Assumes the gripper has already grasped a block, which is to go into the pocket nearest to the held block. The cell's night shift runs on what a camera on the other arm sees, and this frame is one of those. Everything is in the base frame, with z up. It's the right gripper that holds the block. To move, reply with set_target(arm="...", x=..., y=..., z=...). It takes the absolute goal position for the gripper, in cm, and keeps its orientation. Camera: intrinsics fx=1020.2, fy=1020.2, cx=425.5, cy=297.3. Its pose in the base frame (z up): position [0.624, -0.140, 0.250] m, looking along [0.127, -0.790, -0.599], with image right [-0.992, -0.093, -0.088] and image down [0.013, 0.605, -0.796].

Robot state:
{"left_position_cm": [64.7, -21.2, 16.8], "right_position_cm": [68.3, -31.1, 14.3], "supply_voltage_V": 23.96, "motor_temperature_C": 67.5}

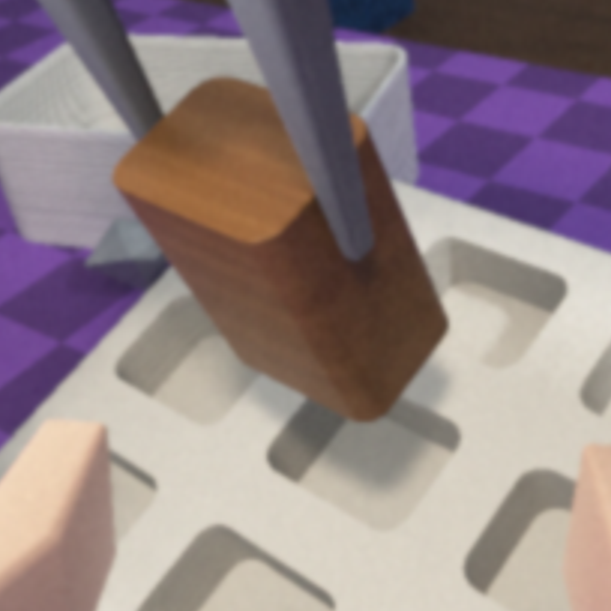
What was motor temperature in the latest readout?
67.5 C
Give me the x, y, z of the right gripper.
[68.3, -31.1, 14.3]
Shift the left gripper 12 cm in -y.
set_target(arm="left", x=64.7, y=-33.2, z=16.8)
